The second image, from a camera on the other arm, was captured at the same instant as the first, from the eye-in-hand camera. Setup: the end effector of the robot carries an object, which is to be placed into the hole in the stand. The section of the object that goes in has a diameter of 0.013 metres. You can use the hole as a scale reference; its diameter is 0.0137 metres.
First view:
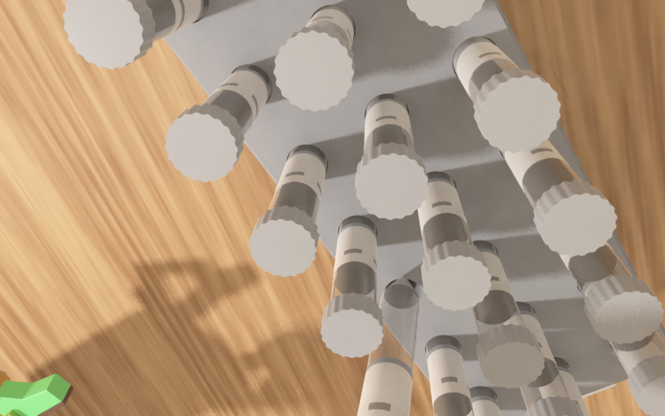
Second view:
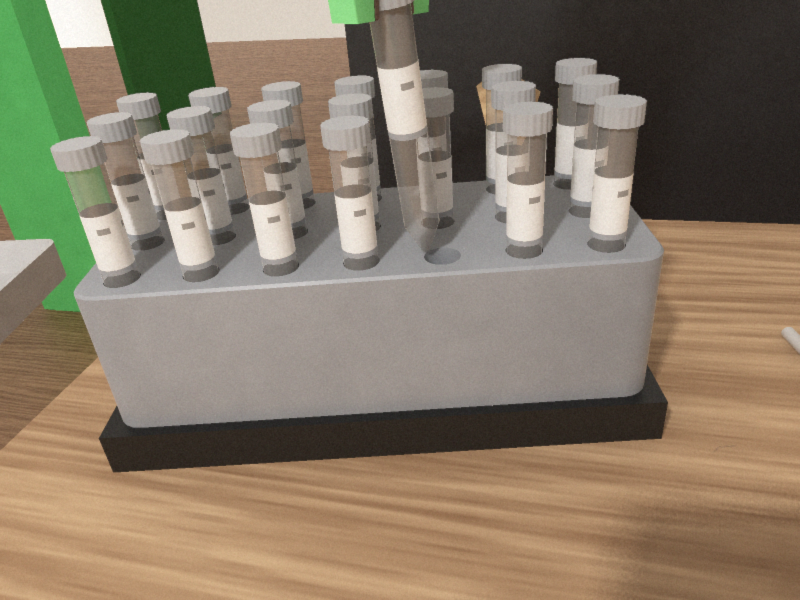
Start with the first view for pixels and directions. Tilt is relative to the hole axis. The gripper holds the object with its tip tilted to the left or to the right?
The tip is tilted to the right.

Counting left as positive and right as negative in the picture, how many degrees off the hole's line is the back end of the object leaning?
7°

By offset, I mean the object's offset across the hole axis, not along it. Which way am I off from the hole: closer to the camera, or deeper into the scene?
Closer to the camera.

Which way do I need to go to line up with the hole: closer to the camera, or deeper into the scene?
Deeper into the scene.
